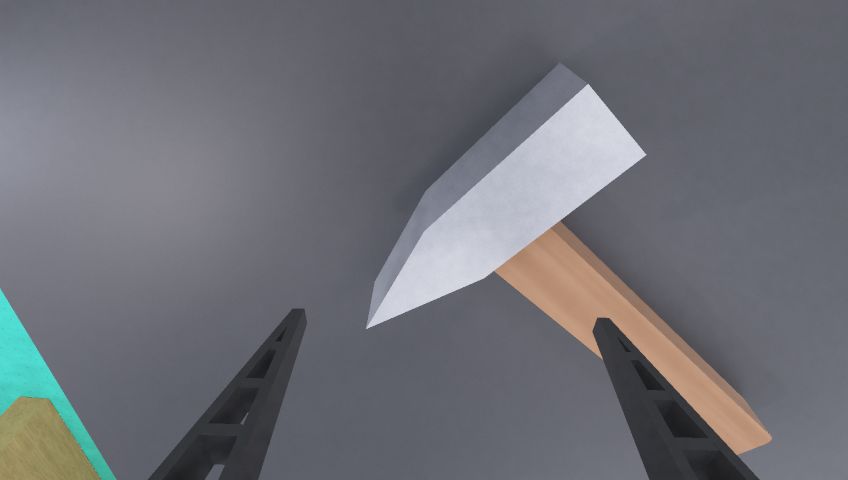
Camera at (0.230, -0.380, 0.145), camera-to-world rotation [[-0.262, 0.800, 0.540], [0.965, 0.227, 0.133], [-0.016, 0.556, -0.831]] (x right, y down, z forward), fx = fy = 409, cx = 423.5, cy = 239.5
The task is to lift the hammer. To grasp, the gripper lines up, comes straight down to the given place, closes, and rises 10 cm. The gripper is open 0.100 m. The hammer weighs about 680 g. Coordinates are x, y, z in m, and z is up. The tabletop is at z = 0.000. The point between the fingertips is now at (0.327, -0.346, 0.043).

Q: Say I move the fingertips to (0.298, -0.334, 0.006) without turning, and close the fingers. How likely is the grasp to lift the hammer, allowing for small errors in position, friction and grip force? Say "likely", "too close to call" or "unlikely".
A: too close to call
